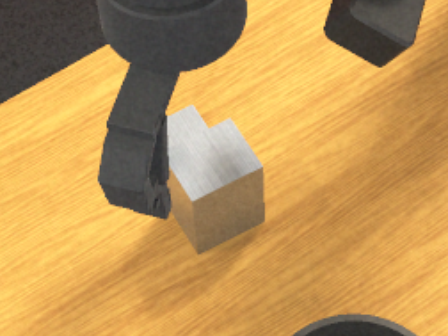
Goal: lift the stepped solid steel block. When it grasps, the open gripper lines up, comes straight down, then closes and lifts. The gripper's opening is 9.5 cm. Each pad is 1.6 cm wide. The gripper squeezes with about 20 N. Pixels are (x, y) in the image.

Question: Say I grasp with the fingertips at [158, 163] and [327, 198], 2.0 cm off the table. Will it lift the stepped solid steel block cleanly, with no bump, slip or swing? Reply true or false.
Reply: false
